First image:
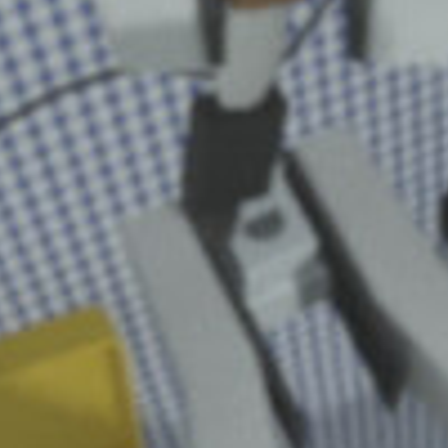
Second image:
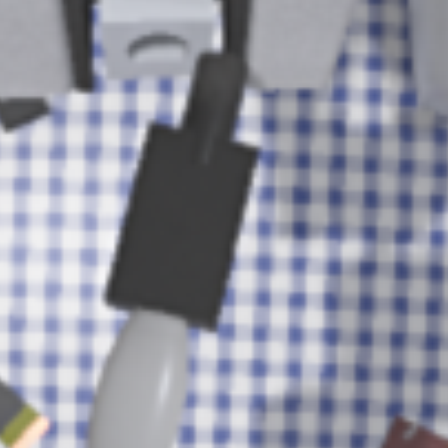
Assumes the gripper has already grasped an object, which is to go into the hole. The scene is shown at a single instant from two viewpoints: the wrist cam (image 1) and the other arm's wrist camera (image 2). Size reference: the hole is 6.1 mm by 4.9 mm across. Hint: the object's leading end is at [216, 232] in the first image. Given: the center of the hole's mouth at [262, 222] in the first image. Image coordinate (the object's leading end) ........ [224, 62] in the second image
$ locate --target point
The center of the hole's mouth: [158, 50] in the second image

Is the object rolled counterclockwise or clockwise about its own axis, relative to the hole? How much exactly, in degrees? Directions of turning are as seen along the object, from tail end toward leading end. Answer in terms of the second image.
Hard to tell from this view: somewhere between 24° clockwise and 6° counterclockwise. I'd look again from closer, or from another side.
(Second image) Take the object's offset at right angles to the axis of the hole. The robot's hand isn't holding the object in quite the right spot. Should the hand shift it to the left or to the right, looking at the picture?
It should shift it to the left.
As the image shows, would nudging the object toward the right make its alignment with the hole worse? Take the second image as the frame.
Yes
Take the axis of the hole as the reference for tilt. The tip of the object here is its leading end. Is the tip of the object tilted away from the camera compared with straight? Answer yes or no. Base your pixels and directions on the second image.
no
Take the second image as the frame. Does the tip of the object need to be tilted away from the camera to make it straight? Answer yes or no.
yes
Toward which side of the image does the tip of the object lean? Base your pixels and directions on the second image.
Right
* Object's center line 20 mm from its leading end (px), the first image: [234, 134]
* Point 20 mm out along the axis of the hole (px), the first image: [256, 156]
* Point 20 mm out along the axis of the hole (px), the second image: [164, 237]
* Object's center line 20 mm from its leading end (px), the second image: [176, 253]
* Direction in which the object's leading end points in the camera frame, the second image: [0.24, -0.97, 0.07]
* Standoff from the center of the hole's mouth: 0.9 mm
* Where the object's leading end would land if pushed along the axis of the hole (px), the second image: [223, 54]
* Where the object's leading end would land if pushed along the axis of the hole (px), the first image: [217, 235]
